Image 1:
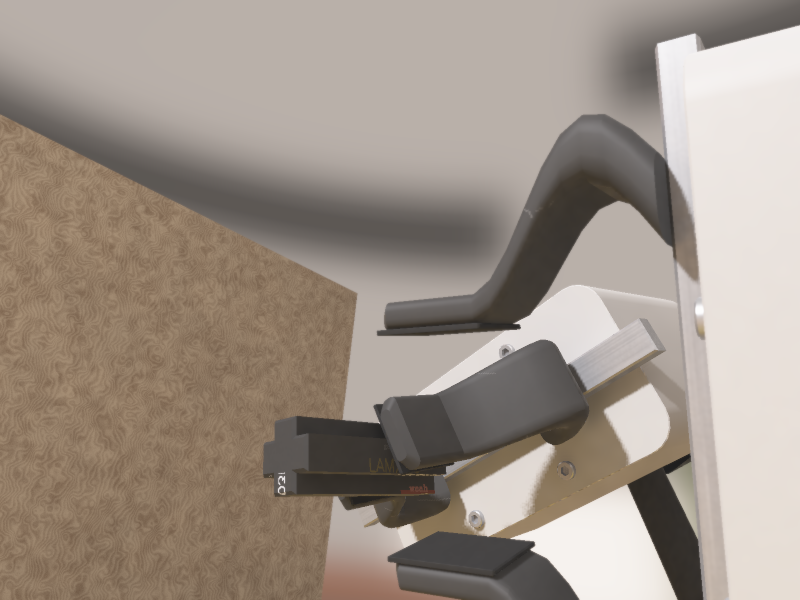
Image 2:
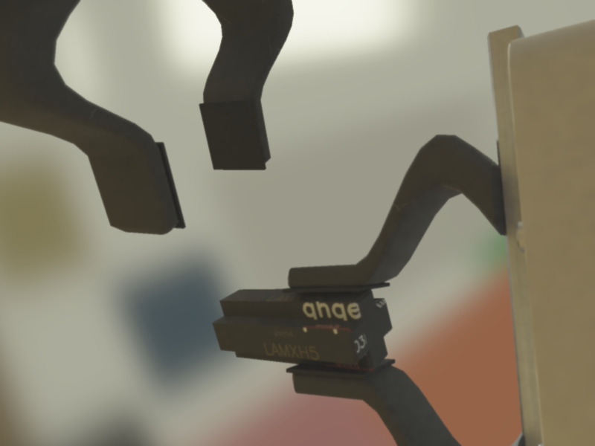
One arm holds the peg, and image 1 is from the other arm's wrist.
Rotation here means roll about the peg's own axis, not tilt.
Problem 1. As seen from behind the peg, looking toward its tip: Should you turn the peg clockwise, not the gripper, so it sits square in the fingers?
yes
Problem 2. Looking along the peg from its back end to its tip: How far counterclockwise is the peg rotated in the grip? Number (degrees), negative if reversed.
18.6
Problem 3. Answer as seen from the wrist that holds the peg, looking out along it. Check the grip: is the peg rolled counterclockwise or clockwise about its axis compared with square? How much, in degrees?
18.6 degrees counterclockwise
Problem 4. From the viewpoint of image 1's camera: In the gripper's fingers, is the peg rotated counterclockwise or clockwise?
clockwise
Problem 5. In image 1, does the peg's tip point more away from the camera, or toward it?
toward
